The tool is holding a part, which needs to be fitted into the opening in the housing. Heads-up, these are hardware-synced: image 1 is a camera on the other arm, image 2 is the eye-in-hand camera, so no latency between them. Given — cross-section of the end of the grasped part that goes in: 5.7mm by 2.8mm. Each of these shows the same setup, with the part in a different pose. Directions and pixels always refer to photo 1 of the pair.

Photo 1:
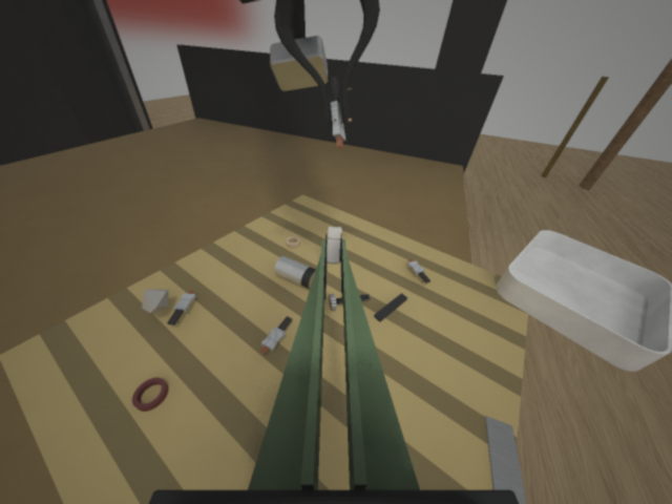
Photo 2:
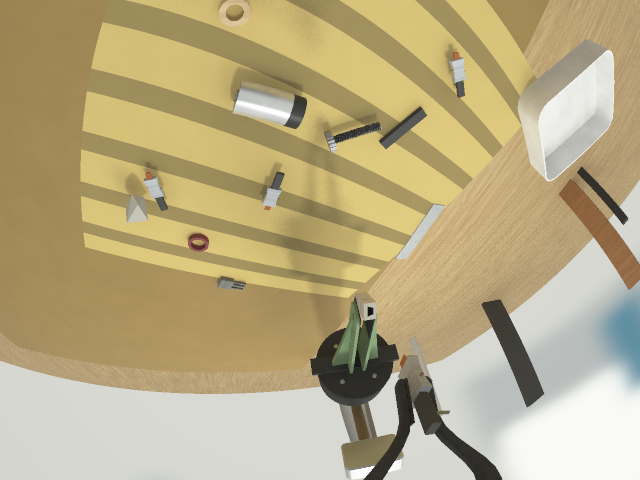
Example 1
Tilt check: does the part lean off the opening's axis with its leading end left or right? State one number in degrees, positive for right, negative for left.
9
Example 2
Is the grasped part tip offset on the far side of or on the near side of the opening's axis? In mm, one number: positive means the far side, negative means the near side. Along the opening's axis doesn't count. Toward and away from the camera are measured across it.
-4

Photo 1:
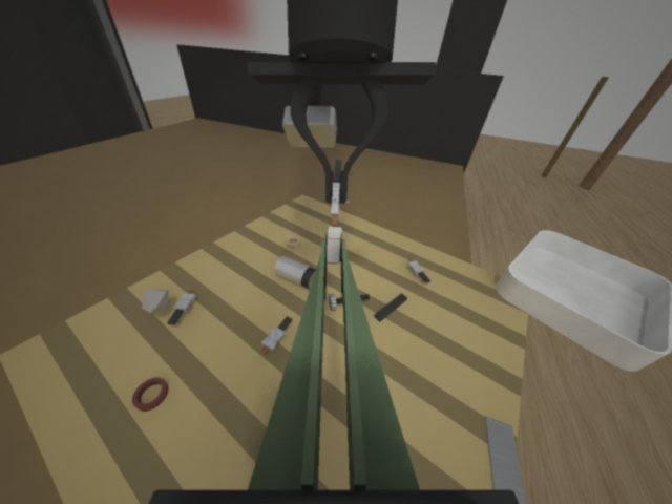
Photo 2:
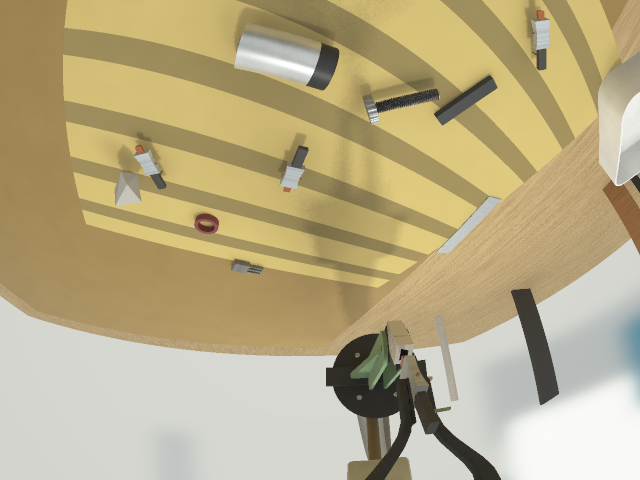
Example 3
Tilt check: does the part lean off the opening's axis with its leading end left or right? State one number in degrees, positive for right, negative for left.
0
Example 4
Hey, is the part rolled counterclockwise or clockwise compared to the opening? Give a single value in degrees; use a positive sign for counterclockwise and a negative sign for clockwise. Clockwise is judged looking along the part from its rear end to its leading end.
-1
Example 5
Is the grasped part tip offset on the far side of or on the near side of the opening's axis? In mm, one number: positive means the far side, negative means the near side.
-1

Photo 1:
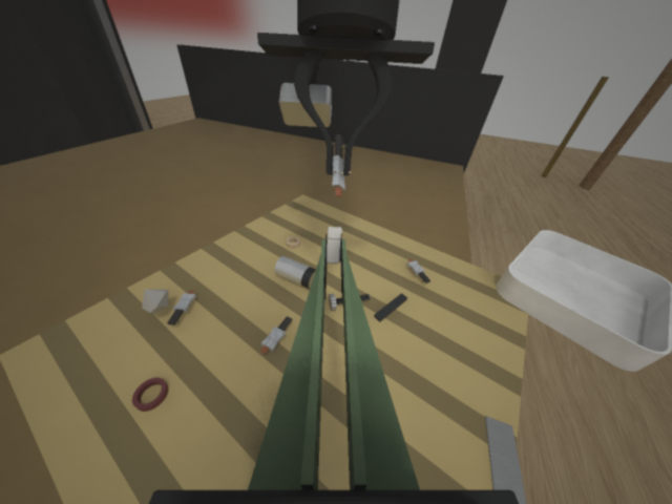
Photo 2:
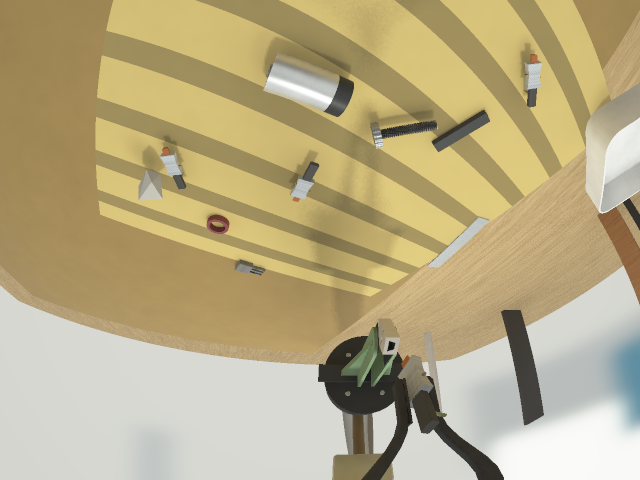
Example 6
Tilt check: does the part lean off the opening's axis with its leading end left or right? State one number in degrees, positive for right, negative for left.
4
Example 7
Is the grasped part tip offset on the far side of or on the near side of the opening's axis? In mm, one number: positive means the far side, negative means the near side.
8

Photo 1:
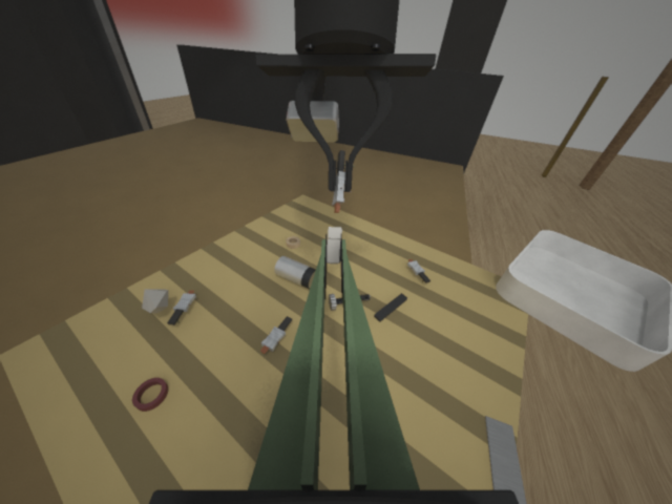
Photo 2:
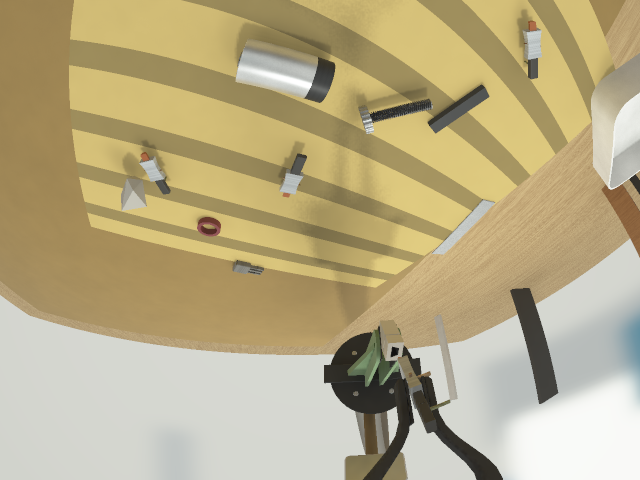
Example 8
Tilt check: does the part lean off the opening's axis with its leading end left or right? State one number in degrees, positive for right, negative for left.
-1
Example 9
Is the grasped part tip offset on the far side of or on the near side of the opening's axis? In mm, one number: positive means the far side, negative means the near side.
4

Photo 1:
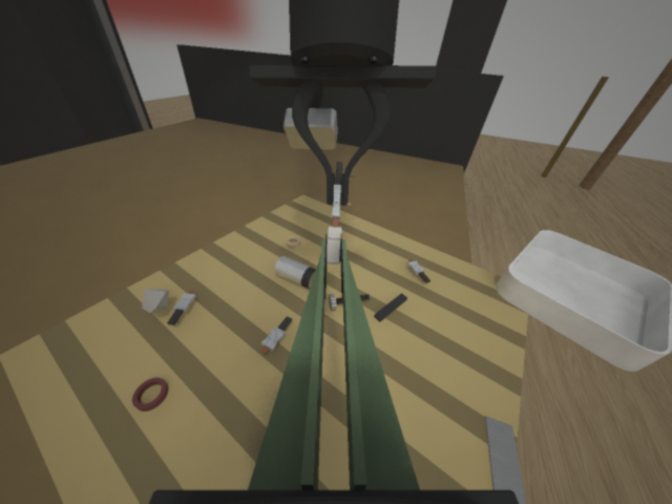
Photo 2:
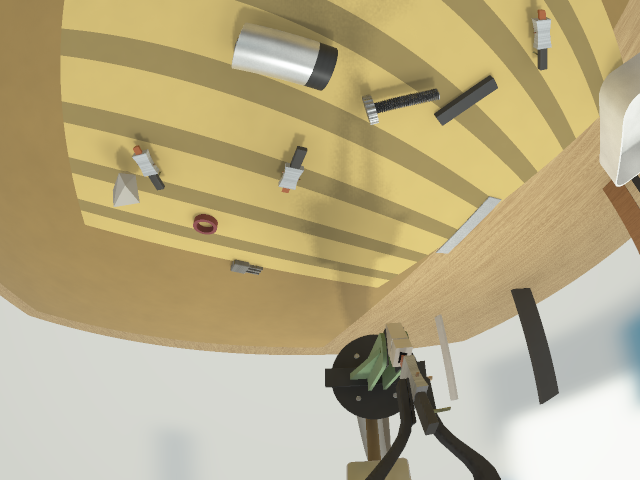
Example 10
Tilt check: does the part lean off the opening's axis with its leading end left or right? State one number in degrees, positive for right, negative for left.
0
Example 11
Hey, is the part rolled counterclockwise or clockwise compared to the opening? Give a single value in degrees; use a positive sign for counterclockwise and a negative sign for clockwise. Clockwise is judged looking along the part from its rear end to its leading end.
0
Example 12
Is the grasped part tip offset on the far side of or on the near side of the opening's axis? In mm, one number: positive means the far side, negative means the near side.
0

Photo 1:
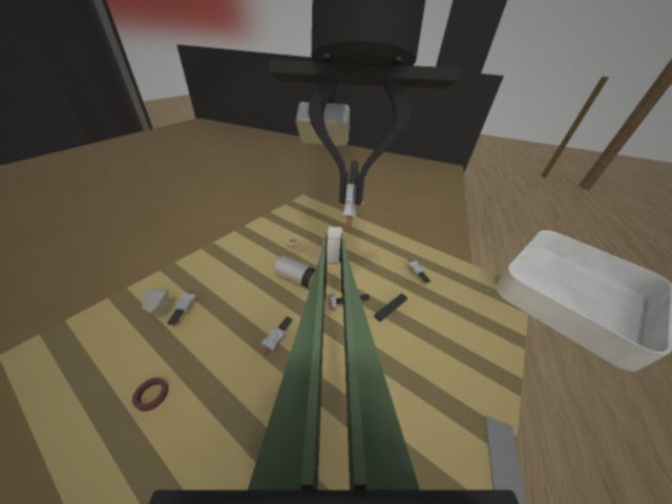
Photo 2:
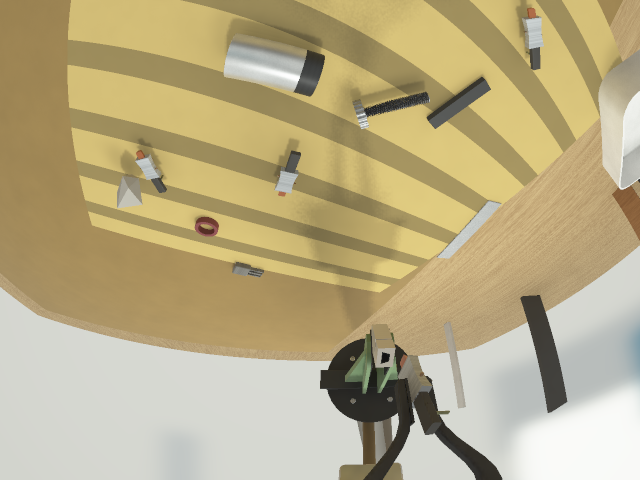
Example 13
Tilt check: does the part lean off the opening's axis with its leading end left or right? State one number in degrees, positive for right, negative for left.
-2
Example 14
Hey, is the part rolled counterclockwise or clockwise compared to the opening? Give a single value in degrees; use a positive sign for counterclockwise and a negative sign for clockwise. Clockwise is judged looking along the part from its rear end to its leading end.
-14
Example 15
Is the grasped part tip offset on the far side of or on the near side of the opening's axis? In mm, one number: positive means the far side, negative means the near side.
0
